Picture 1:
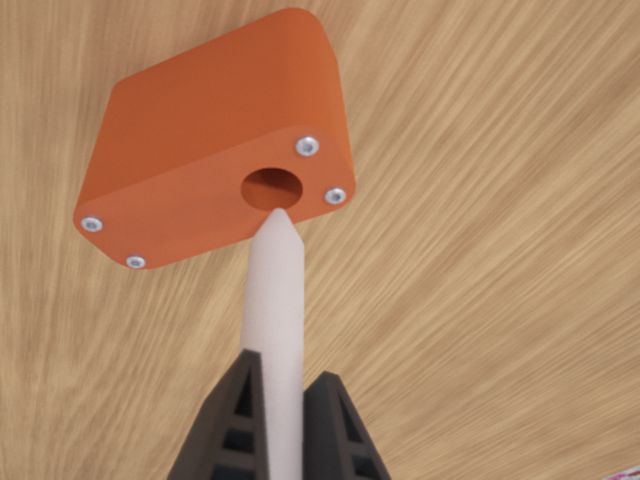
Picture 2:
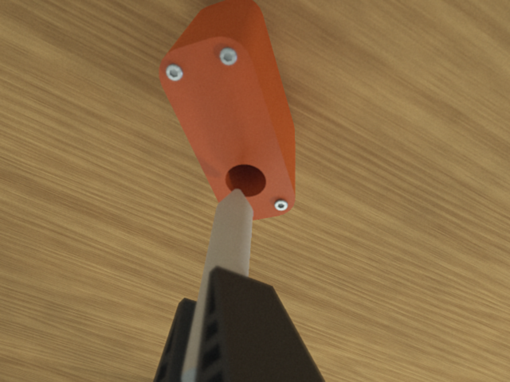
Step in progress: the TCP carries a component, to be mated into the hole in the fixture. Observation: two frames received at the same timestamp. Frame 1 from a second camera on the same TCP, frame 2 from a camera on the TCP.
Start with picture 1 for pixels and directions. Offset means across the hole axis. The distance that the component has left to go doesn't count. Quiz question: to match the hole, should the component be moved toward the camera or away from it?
Toward it
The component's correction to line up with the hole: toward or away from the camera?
Toward
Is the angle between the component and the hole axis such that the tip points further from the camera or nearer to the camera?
Further
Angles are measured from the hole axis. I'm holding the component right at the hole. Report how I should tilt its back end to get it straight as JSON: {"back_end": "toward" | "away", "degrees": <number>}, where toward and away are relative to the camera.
{"back_end": "away", "degrees": 2}
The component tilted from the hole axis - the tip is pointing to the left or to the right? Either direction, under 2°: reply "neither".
Right
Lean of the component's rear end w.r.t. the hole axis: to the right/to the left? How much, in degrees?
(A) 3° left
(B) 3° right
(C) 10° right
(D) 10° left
A
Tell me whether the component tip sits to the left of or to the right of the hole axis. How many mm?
Right, 1 mm
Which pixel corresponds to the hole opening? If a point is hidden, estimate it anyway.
[271, 190]
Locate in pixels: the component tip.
[278, 212]
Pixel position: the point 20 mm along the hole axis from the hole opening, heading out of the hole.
[272, 263]
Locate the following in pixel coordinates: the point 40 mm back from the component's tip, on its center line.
[269, 384]
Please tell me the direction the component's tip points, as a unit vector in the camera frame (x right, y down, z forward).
[0.00, -0.75, 0.66]
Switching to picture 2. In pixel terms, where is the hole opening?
[245, 181]
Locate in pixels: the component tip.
[237, 192]
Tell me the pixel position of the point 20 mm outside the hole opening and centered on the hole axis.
[238, 222]
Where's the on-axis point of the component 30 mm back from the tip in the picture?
[227, 260]
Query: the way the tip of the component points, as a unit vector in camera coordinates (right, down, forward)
[0.04, -0.59, 0.81]
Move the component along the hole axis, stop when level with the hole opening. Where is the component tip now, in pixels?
[238, 183]
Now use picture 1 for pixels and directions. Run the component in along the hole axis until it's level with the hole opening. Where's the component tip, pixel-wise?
[278, 197]
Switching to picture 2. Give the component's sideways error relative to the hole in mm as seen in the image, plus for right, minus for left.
-2 mm
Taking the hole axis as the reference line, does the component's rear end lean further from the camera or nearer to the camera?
Nearer
